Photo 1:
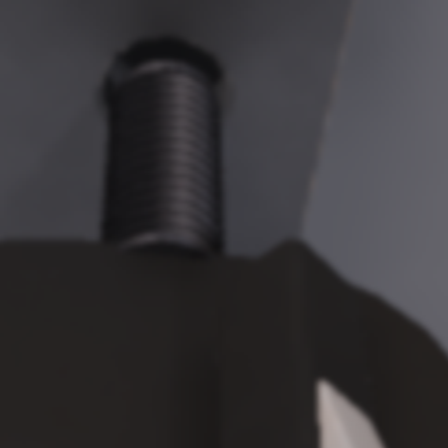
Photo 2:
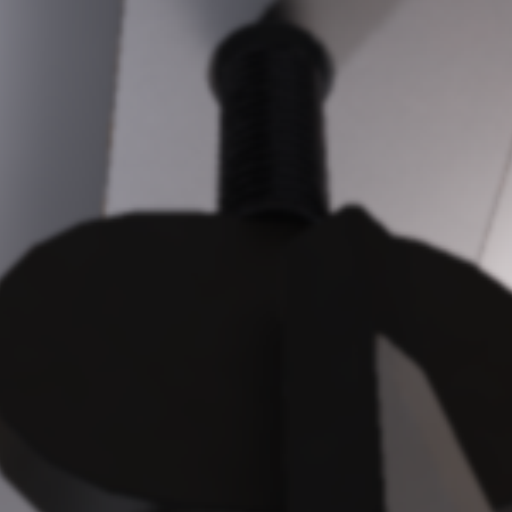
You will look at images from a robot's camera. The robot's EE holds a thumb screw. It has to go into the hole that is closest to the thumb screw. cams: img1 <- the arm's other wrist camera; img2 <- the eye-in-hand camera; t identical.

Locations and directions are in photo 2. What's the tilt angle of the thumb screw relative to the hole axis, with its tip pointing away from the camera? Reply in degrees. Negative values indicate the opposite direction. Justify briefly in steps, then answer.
Tip at [271, 85]
30 mm back along its center line: [274, 297]
If it were straight, that would be at [274, 297]
The difference has a component of 0.0 px away from the camera
At about 9.29 px/mm, that's 0.0 / 9.29 = 0.0 mm
Its tail end leans asin(0.0 / 30) = 0° that way
Answer: 0
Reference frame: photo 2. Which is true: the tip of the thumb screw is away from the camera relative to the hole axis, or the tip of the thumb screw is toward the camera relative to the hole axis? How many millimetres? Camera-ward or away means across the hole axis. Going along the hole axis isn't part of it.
0.0 mm
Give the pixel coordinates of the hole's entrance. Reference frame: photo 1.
[164, 95]
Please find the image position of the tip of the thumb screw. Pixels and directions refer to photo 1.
[164, 106]
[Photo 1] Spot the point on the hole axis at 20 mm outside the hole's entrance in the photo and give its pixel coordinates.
[162, 237]
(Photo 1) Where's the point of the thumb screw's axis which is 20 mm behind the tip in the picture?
[162, 250]
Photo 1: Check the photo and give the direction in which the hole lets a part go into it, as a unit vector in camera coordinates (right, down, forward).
[0.00, -0.64, 0.77]
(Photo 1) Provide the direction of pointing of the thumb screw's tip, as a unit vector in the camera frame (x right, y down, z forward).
[0.00, -0.64, 0.77]
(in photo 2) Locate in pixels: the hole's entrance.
[271, 75]
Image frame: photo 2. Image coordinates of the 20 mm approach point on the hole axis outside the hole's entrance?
[273, 205]
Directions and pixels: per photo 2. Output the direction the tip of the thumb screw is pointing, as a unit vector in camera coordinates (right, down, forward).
[0.00, -0.64, 0.77]
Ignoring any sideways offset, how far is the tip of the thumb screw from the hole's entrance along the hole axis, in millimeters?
1.7 mm
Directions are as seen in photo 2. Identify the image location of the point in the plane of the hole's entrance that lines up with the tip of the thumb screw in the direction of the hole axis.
[271, 75]
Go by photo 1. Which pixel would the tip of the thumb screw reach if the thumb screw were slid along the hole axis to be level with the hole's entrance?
[164, 95]
